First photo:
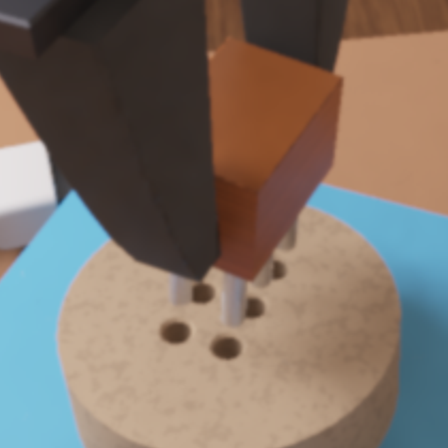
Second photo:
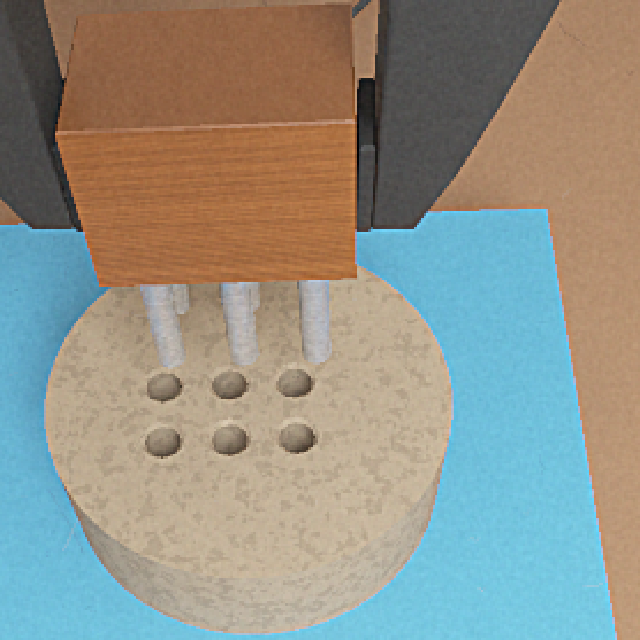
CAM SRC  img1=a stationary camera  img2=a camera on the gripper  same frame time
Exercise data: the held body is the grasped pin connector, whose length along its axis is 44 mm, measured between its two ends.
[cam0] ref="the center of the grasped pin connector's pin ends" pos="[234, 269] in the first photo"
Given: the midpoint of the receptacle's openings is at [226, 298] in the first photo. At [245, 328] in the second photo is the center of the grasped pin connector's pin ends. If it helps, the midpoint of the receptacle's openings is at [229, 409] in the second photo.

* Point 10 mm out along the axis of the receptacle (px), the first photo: [223, 267]
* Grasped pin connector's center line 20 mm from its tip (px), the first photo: [237, 200]
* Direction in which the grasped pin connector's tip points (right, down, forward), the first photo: [-0.11, 0.74, 0.66]
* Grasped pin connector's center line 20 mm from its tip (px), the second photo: [231, 225]
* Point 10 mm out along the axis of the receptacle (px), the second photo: [224, 373]
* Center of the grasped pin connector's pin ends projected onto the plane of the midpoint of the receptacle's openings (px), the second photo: [251, 386]
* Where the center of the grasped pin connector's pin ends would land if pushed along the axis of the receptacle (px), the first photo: [239, 317]
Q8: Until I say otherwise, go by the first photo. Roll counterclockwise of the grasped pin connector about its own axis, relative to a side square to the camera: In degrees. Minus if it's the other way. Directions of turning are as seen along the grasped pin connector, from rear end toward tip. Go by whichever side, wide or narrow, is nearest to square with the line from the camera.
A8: -25
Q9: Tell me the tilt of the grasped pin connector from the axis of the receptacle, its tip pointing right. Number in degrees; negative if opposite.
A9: -6
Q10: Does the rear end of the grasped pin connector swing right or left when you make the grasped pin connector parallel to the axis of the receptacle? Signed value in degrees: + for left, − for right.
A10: 6
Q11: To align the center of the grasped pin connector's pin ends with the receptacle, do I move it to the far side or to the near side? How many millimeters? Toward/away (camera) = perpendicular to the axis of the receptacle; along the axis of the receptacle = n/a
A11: 5.8 mm to the far side
